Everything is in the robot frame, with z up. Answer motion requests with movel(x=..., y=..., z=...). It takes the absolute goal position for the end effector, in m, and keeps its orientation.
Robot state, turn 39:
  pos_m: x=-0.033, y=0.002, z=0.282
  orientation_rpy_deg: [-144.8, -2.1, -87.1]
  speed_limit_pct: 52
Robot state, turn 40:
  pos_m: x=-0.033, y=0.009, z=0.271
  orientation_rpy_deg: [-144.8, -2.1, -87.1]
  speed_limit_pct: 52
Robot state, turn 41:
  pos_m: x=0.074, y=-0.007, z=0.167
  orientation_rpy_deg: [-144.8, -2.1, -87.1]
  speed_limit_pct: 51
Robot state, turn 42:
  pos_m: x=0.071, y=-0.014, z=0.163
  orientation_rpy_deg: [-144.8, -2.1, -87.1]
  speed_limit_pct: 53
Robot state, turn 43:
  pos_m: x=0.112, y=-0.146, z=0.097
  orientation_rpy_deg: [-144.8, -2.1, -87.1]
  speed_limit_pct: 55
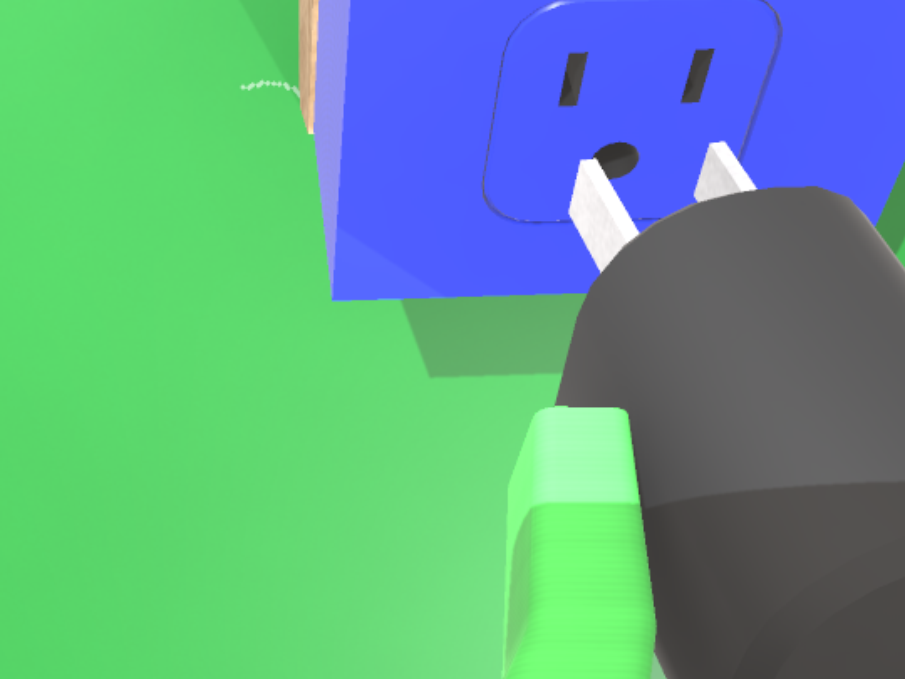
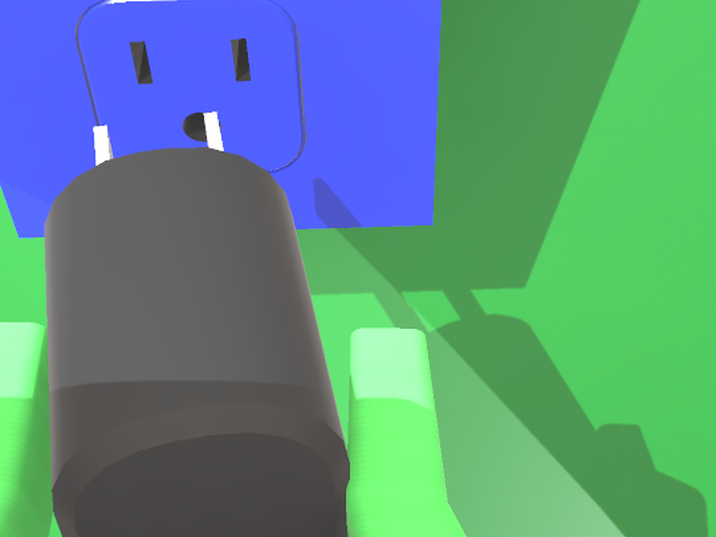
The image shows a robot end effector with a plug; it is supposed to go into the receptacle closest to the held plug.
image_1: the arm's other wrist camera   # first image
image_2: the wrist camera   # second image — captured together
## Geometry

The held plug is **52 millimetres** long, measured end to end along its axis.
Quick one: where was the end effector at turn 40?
x=-0.033, y=0.009, z=0.271

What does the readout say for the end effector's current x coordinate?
0.112 m
